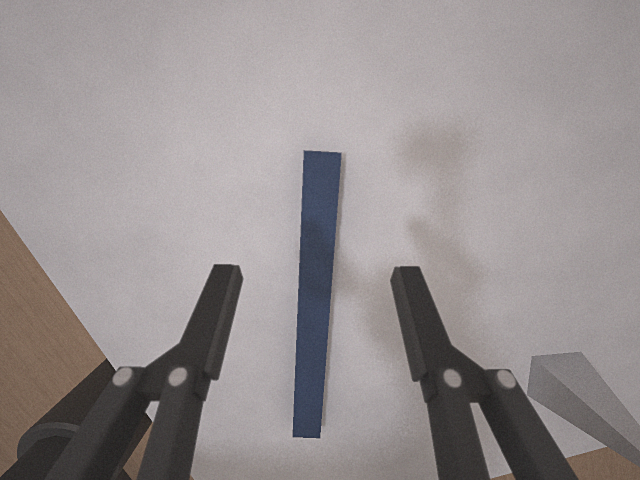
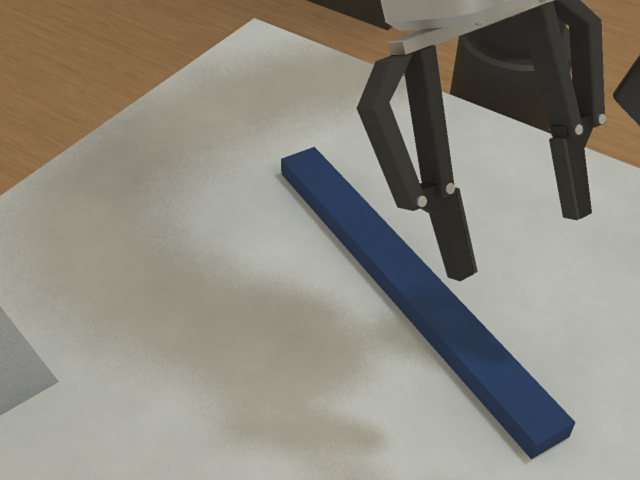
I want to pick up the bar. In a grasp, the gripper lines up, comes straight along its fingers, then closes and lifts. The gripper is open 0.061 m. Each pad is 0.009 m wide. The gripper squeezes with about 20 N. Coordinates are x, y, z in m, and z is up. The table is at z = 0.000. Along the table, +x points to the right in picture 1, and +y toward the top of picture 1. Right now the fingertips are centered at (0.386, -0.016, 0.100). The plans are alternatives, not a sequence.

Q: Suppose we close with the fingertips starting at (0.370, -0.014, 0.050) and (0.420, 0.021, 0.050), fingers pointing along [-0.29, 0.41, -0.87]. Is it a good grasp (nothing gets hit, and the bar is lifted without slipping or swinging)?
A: No.

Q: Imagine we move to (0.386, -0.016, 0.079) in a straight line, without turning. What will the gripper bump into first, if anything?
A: Nothing

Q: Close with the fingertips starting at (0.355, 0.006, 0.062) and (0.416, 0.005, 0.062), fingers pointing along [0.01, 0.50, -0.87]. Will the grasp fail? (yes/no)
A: yes

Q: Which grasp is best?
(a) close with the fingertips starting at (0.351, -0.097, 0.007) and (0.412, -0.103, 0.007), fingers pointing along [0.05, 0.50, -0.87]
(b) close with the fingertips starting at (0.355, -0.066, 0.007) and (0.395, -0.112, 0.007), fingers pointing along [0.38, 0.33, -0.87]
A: (a)

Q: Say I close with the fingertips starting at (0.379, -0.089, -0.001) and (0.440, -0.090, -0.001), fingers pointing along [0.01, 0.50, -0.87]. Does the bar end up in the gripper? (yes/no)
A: no
